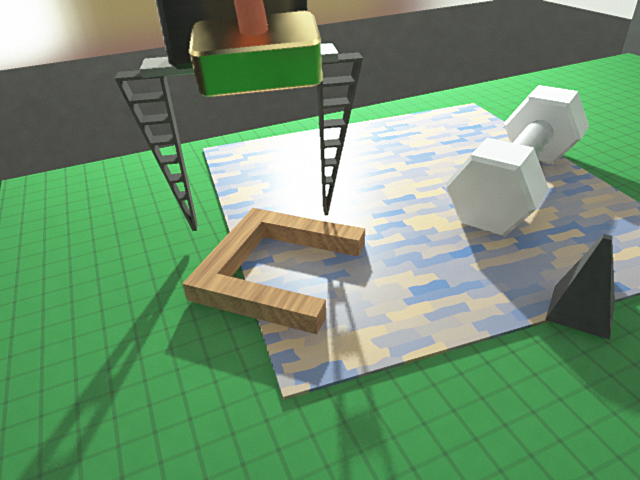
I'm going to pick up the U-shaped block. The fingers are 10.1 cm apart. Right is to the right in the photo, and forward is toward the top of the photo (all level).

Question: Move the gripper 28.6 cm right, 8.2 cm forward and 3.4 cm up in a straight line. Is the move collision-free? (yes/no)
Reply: no
